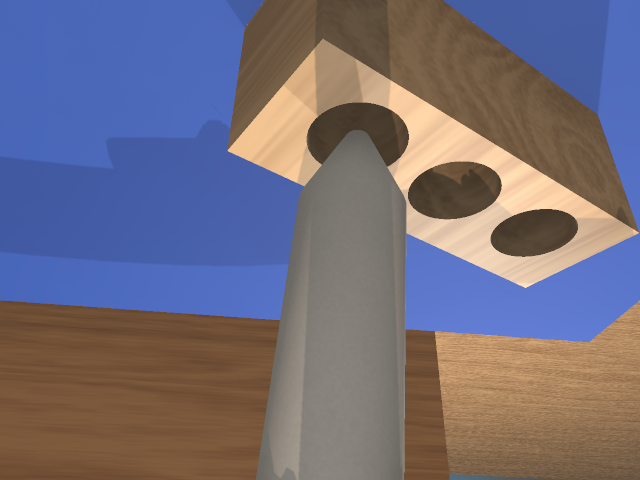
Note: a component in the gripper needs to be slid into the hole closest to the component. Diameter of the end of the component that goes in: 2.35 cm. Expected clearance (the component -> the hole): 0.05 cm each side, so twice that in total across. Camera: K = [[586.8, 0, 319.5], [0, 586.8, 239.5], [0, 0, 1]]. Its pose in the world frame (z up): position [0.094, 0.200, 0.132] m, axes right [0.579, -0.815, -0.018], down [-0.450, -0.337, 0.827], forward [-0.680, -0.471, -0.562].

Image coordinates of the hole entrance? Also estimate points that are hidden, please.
(357, 140)

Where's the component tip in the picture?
(357, 139)

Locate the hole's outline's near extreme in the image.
(356, 102)

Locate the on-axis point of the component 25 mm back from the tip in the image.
(350, 220)

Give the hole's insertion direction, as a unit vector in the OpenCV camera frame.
[0.02, -0.83, 0.56]

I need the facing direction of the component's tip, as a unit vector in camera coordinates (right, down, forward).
[0.09, -0.80, 0.59]

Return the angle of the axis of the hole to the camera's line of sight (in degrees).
46

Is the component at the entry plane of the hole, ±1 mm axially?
Yes

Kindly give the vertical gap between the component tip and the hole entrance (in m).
0.000

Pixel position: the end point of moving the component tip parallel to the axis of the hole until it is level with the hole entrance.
(357, 137)

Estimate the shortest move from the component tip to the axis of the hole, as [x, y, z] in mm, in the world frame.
[-0.8, -0.6, 0.0]

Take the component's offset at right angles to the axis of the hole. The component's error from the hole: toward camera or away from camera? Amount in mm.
Toward camera, 1 mm.

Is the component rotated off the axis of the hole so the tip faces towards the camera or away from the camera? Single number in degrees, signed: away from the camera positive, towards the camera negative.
3

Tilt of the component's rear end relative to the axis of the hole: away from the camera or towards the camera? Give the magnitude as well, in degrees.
3° towards

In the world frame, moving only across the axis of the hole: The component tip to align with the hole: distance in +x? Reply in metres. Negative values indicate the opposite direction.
-0.001

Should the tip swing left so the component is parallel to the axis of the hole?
Yes
